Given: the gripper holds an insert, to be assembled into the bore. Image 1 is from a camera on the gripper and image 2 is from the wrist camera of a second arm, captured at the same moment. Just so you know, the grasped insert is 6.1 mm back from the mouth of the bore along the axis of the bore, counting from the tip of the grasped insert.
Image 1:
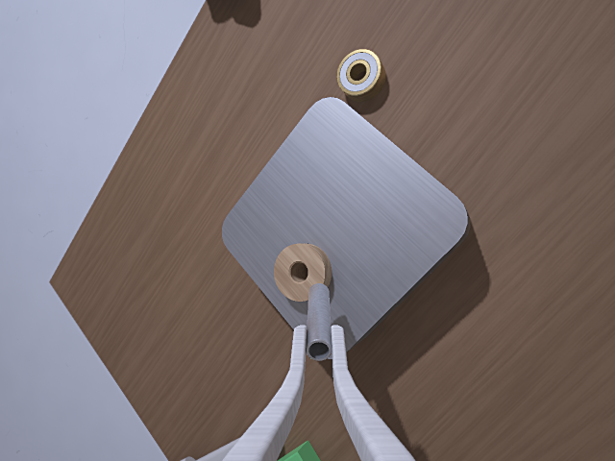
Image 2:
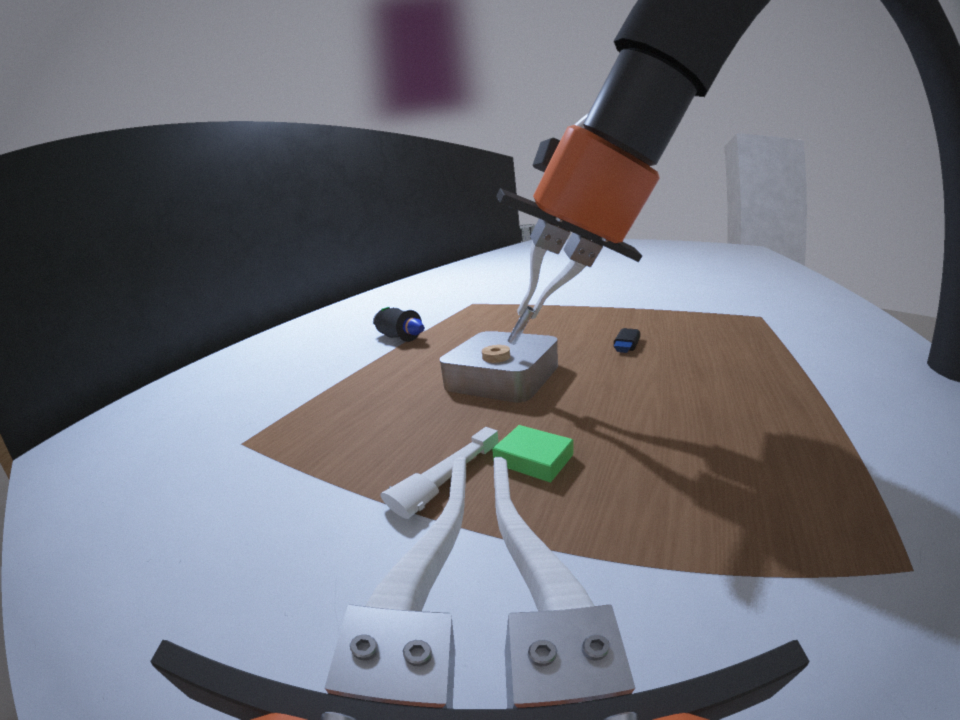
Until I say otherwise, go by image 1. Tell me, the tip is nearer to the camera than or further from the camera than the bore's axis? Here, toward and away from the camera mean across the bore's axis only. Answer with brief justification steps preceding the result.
Image 1: tip at (318, 292), bore at (298, 272)
Image 2: tip at (511, 341), bore at (495, 349)
Let g be the gap along the axis, d the offset away from image 1's camera, and s the offset downward in image 1
s ≈ 8.3 mm
In image 1 it looks -5.9 mm out along the axis: 0.47 g + 0.88 d - 0.06 s = -5.9
In image 2 it looks 4.7 mm out along the axis: 0.94 g - 0.16 d - 0.3 s = 4.7
Solving: g = 6.1 mm, d = -9.4 mm
So: Nearer
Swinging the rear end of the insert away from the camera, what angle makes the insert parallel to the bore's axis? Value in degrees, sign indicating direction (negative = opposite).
19
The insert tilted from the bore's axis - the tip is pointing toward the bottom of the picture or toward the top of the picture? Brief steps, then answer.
Tip at (318, 292)
30 mm back along its center line: (318, 349)
If it were straight, that would be at (272, 305)
The difference has a component of 52.7 px toward the bottom of the picture
At about 3.86 px/mm, that's 52.7 / 3.86 = 13.7 mm
Its rear end leans asin(13.7 / 30) = 27° that way, so its tip points toward the top of the picture
So: Up
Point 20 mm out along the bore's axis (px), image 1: (269, 276)
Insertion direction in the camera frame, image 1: [0.41, 0.04, 0.91]
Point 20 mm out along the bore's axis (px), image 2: (493, 323)
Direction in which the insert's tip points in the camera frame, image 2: [-0.38, 0.72, 0.58]
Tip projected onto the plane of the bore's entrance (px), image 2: (512, 349)
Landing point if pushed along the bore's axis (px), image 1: (325, 290)
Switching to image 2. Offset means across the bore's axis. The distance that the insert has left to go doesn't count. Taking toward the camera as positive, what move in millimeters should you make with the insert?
-2.7 mm
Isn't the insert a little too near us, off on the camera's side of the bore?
Yes
